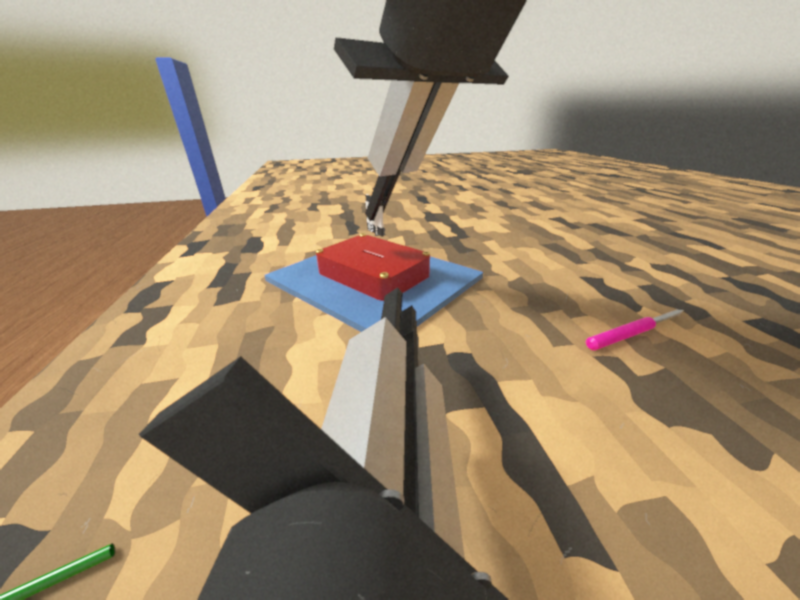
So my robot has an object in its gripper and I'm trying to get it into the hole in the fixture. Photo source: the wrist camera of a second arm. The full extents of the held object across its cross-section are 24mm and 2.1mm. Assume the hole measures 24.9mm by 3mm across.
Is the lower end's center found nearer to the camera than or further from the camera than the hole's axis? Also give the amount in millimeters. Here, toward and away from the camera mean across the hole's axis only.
Can't tell exactly from this view: probably between 12.0 mm nearer and 1.0 mm nearer. A closer look or another angle would help.
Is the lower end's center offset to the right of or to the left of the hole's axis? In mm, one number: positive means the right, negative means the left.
+3.9
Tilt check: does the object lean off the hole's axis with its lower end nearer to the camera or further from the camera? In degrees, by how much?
0°
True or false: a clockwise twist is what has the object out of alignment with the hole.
True
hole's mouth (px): (372, 253)
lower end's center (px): (375, 233)
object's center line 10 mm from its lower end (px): (374, 222)
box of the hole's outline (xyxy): [361, 250, 383, 257]
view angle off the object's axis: 71°
